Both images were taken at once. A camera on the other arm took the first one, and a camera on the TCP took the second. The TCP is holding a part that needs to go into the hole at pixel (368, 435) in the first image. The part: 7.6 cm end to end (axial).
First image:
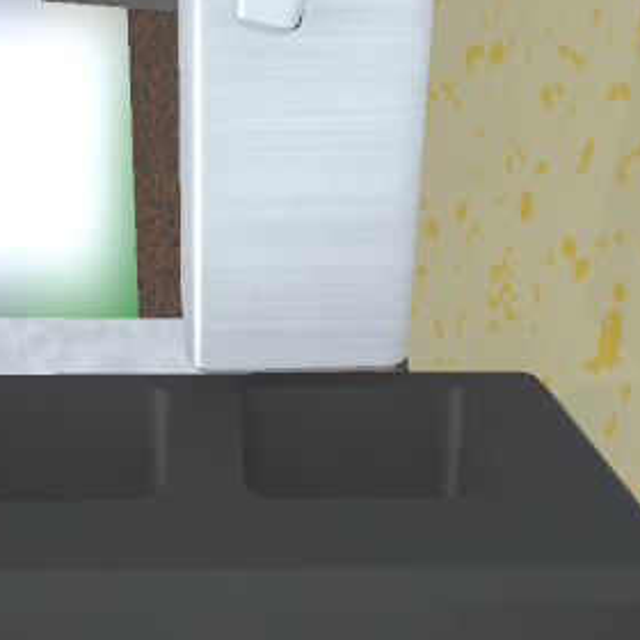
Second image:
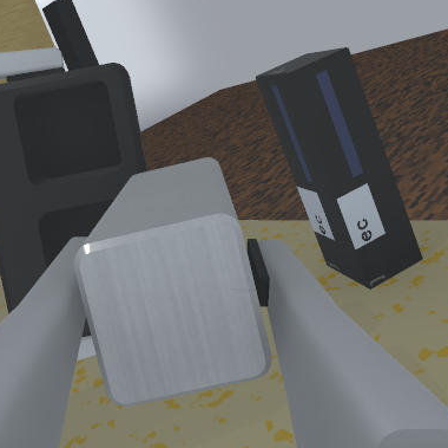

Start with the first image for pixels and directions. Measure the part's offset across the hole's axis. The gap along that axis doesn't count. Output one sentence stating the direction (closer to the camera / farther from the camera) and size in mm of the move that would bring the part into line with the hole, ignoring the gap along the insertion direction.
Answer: Move it 28.2 mm closer to the camera.
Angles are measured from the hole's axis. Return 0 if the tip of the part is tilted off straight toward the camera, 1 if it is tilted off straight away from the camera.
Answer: 1
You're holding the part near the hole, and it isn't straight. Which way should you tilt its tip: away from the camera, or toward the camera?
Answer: toward
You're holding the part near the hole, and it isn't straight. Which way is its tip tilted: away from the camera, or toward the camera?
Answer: away
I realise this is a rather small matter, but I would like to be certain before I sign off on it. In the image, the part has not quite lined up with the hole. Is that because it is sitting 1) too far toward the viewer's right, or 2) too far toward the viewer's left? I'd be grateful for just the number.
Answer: 2
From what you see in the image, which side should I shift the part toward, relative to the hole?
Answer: The right
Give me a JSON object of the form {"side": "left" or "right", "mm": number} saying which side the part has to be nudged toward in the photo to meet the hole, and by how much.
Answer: {"side": "right", "mm": 10.4}
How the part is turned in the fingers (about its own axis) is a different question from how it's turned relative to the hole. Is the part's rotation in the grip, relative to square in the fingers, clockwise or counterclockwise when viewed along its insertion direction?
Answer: Counterclockwise
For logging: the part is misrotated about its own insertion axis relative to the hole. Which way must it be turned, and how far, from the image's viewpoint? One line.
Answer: clockwise 3 degrees
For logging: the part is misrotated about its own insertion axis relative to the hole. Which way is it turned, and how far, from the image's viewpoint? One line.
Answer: counterclockwise 3 degrees
